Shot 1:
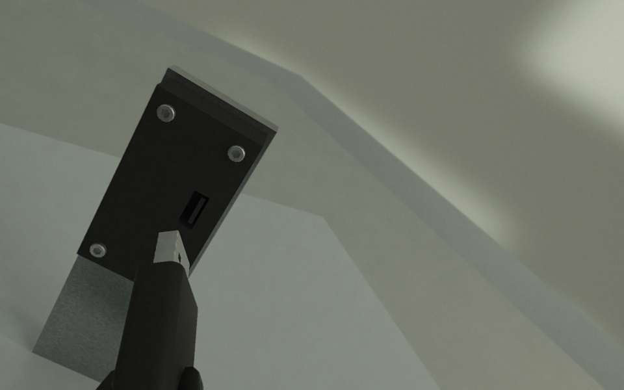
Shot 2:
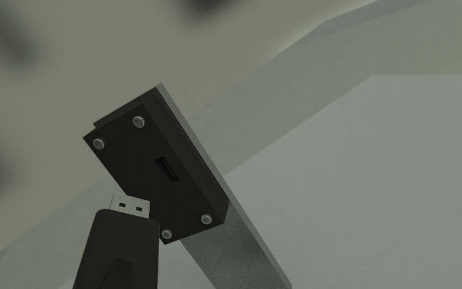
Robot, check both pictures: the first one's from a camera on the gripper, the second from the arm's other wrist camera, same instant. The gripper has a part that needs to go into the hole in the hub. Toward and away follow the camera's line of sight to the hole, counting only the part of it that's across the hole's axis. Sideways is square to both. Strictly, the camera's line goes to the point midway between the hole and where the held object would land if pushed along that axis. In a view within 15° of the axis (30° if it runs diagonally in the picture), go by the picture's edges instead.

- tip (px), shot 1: [174, 248]
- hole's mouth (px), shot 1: [193, 210]
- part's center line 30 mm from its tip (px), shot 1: [158, 367]
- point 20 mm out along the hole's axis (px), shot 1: [173, 243]
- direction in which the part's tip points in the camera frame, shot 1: [-0.12, -0.63, 0.77]
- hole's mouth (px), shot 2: [166, 170]
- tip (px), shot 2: [130, 201]
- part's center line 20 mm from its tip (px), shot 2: [123, 245]
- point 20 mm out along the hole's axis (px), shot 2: [148, 198]
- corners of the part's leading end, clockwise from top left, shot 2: [114, 191], [150, 200], [146, 211], [110, 202]
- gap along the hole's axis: 30 mm
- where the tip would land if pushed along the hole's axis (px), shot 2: [161, 159]
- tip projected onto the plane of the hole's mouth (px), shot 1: [203, 198]

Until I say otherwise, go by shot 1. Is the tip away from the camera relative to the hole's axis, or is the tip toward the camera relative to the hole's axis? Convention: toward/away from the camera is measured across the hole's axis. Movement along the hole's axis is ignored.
toward

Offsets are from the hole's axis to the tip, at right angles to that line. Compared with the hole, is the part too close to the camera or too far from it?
Too close

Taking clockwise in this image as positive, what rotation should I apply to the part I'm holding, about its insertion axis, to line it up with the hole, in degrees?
+35°

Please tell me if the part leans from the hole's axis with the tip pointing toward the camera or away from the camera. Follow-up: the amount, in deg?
toward, 10°

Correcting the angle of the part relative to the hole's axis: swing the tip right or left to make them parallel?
right

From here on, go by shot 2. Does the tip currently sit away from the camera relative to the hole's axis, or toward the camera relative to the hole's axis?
toward

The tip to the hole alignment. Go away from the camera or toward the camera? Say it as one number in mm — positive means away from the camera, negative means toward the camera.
3
